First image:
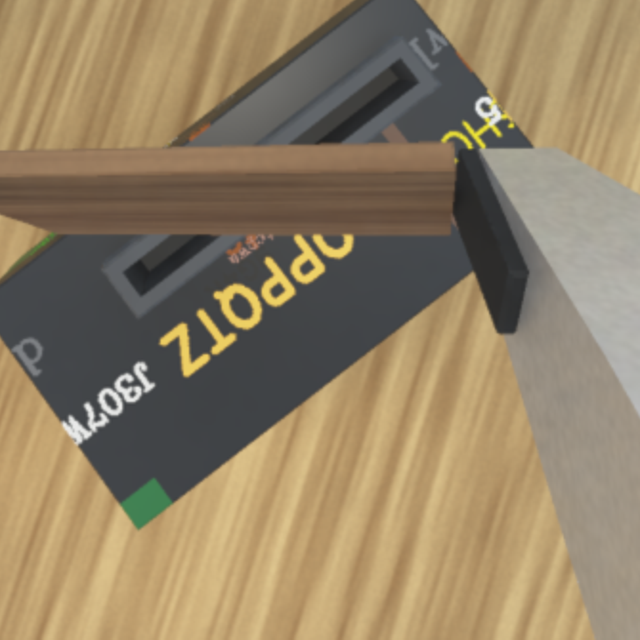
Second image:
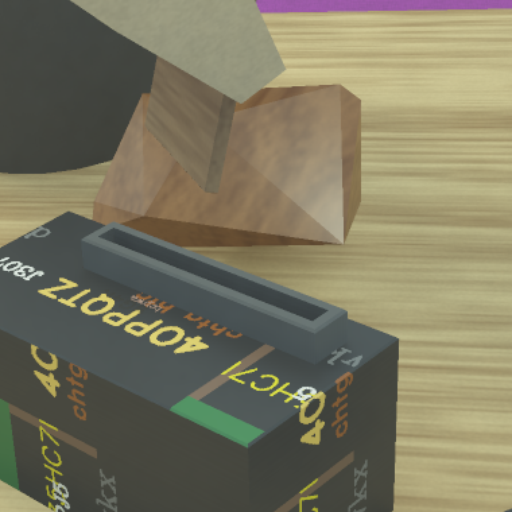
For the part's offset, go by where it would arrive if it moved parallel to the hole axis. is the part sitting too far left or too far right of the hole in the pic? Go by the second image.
too far left

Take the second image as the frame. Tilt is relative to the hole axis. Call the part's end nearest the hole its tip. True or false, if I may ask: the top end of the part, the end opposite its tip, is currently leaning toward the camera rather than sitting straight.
False

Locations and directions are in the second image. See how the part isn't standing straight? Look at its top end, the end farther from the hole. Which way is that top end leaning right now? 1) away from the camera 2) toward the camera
1

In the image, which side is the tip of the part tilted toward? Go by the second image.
Left

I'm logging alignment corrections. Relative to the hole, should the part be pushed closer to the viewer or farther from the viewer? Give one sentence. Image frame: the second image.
It should be pushed closer to the viewer.

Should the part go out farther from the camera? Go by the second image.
No
